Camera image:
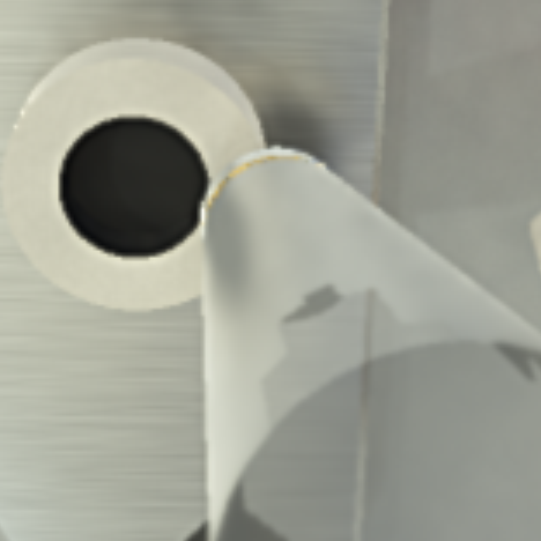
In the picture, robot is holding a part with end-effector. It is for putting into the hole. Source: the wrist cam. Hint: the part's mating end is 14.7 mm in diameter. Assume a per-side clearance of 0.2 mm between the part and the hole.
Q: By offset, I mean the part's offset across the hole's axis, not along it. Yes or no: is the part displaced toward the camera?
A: No

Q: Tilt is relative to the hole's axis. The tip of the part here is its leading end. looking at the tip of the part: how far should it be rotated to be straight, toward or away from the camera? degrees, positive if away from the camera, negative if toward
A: -8°

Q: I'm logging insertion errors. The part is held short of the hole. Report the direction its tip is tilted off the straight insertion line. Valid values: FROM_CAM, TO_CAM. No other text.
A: FROM_CAM

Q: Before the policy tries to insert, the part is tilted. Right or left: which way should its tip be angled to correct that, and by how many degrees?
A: Right, 5 degrees

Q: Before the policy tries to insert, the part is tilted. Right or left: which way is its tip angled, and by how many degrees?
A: Left, 5 degrees

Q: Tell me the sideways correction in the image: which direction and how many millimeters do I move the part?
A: Left, 14 mm

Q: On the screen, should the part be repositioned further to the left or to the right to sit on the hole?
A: It should be repositioned further to the left.

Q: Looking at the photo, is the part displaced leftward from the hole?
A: No
